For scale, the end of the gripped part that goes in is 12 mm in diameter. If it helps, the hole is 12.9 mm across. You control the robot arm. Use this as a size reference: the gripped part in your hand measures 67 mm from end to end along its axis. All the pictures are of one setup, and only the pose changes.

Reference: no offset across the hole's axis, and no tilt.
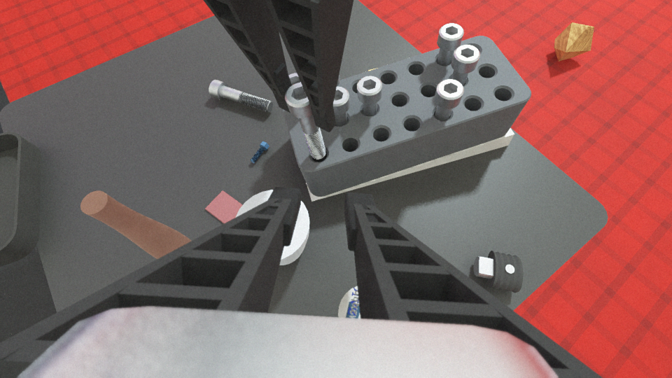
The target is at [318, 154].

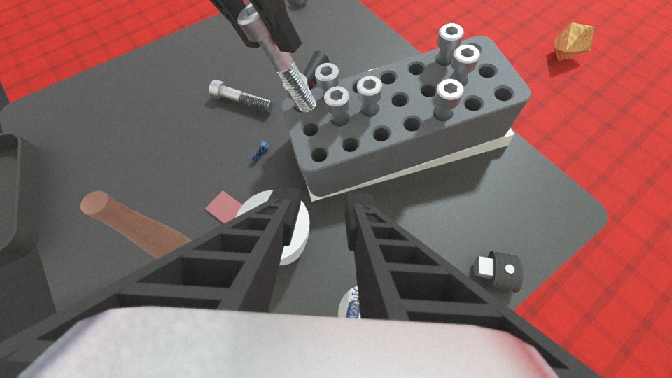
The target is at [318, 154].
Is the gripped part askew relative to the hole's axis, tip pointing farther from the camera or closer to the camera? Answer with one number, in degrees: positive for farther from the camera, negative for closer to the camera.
-11.9
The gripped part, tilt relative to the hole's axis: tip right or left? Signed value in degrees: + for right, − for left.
11.7

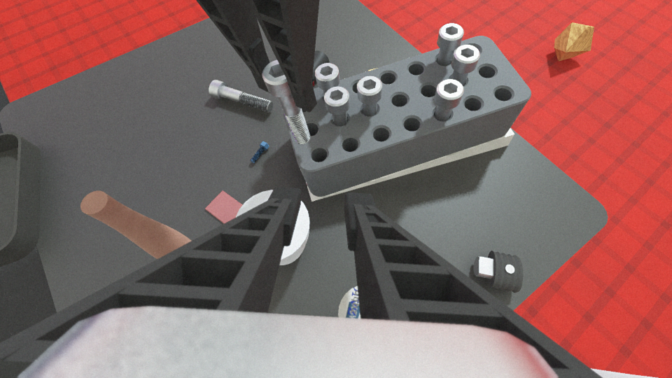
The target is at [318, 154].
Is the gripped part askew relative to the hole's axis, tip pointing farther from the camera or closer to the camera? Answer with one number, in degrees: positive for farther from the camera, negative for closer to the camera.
0.0
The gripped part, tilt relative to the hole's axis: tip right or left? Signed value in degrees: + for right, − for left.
0.0

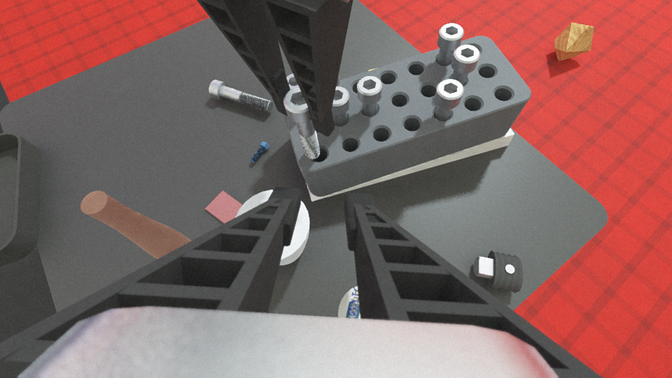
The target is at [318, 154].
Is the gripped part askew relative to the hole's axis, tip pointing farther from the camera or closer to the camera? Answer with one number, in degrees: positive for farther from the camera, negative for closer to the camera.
4.3
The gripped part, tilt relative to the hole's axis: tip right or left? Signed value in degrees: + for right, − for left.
-2.4

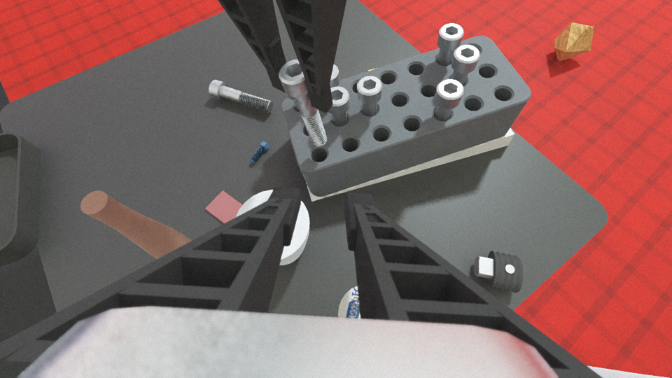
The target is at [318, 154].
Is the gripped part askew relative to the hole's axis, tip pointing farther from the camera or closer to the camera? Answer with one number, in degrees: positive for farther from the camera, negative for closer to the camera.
-2.4
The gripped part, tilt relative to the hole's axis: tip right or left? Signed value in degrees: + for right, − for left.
2.2

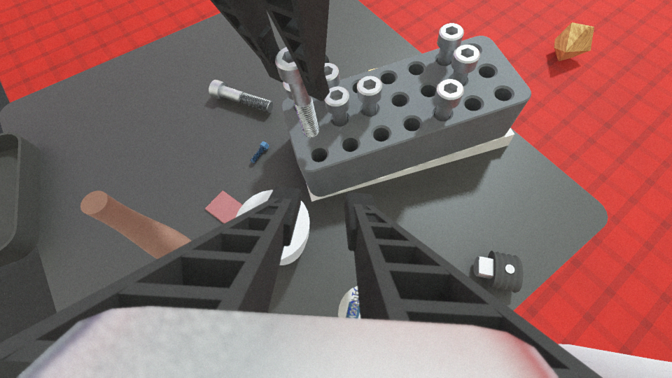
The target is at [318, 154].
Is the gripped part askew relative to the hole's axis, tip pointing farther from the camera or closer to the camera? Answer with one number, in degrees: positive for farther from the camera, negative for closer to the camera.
-1.3
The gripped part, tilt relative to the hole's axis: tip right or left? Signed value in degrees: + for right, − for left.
-1.6

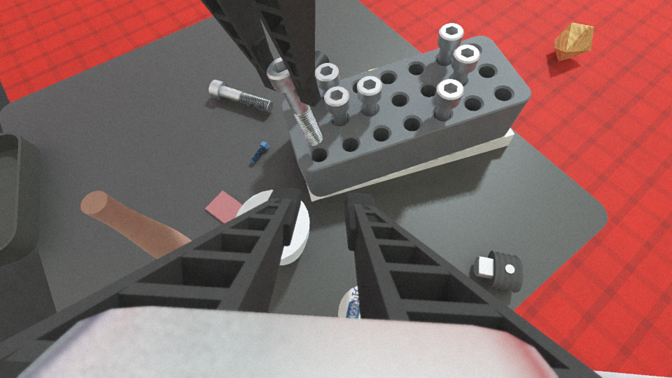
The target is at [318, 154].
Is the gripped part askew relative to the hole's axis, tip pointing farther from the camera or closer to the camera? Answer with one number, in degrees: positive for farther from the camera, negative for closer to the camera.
-7.1
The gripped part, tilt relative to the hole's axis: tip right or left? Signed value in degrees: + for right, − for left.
5.5

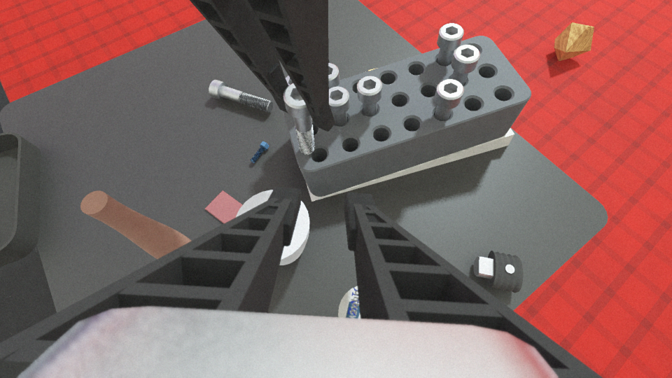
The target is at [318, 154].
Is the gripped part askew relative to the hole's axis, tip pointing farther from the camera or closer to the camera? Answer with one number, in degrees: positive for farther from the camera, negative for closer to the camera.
6.3
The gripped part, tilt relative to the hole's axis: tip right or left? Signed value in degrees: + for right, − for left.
-5.6
